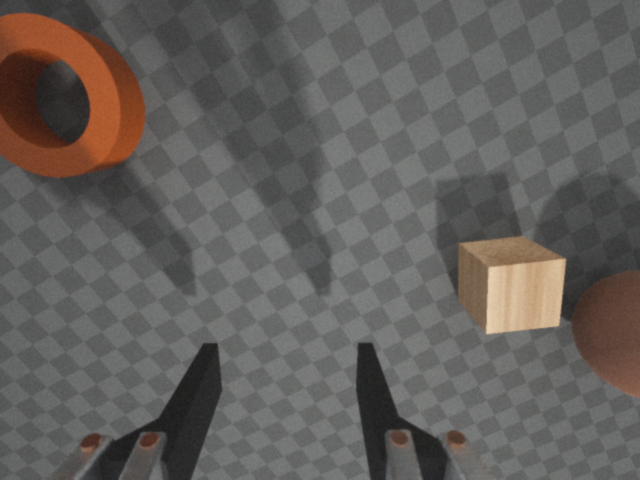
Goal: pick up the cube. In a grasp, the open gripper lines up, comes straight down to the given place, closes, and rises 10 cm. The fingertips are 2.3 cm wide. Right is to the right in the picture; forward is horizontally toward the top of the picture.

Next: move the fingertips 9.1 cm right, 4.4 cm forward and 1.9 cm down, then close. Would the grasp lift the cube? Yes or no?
Yes

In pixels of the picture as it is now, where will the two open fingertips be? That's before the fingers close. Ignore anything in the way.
[440, 248] and [570, 248]
